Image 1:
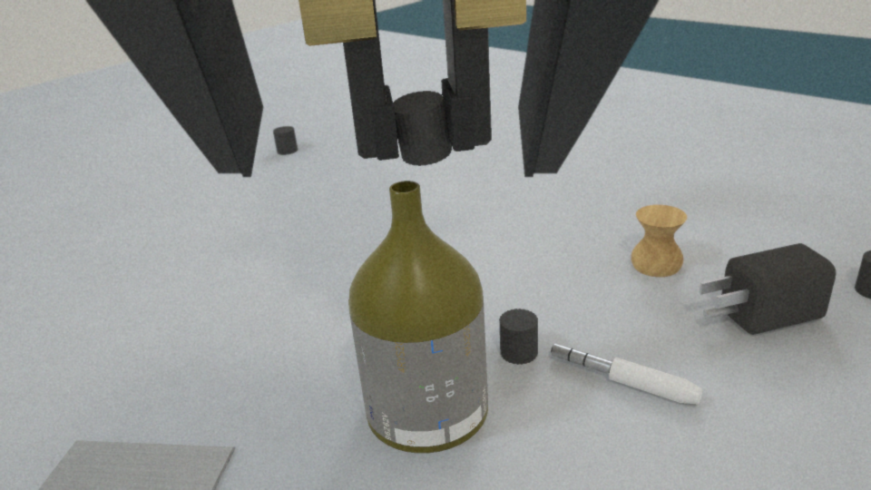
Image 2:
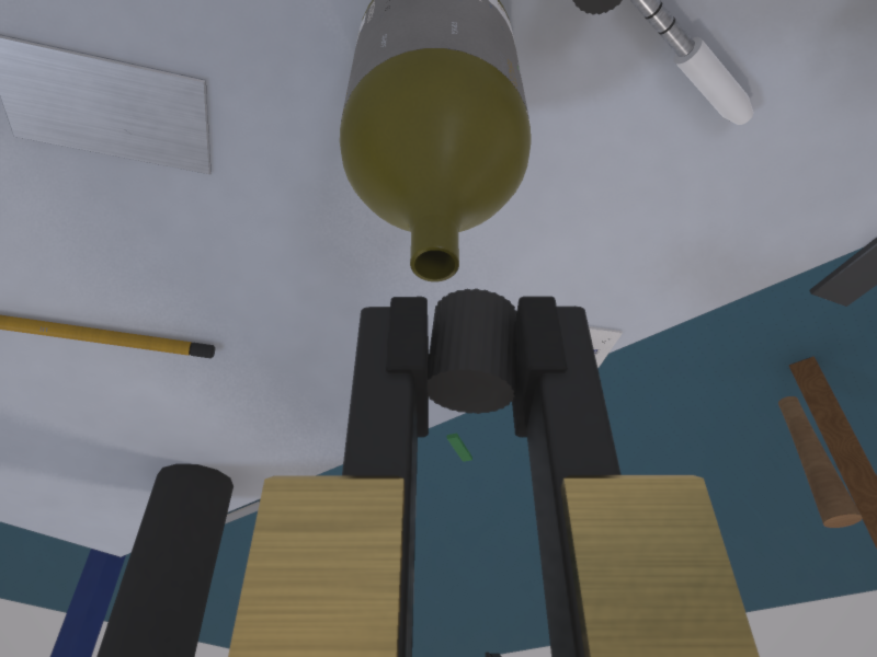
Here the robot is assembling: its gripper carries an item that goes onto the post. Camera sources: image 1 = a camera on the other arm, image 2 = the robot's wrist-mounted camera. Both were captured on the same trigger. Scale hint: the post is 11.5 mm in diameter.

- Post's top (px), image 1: (404, 186)
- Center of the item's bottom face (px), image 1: (426, 152)
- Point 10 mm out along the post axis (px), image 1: (401, 161)
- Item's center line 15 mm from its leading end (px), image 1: (419, 114)
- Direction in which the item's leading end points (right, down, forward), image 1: [0.17, 0.80, 0.58]
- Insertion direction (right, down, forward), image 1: [0.08, 0.87, 0.49]
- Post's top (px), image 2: (434, 265)
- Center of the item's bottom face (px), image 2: (475, 314)
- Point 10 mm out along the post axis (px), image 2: (434, 296)
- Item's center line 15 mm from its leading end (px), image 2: (470, 372)
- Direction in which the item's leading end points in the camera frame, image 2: [0.10, -0.82, 0.57]
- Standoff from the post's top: 13.3 mm
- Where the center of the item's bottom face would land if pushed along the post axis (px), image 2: (473, 272)
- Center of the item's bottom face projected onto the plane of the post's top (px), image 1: (429, 186)

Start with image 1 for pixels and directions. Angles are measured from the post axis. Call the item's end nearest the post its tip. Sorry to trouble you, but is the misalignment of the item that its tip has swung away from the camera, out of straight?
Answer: Yes

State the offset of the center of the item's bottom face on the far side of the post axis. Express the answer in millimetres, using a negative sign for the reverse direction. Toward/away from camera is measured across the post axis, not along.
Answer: -1.9

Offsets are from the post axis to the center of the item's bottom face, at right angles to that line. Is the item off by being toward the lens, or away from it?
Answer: Toward the lens, 1.9 mm.
